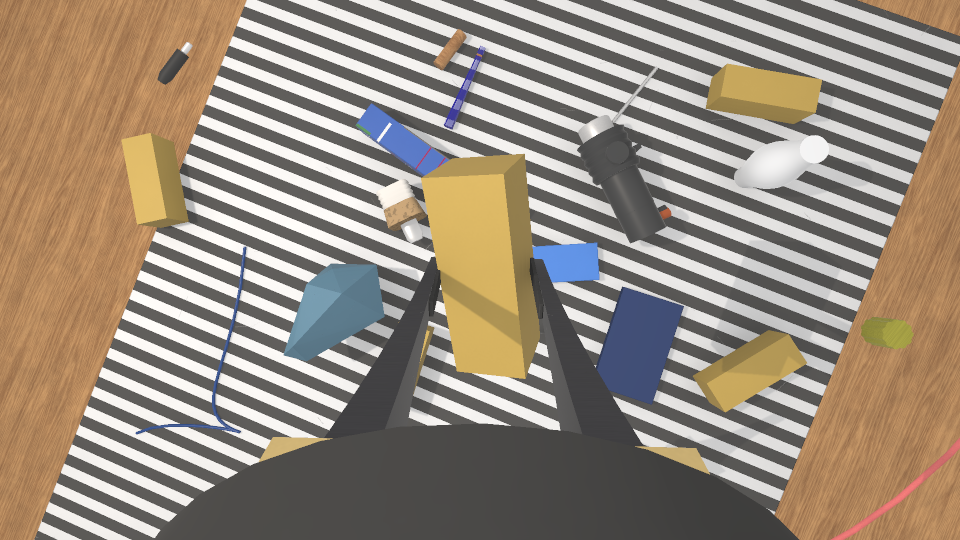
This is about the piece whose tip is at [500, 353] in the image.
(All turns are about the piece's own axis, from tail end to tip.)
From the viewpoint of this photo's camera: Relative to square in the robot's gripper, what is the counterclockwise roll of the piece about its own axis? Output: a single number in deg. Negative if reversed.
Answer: -17

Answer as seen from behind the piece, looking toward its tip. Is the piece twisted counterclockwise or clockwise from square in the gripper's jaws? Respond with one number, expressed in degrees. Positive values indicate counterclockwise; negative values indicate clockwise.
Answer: -17

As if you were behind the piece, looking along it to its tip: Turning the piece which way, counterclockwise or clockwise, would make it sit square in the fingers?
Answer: Counterclockwise
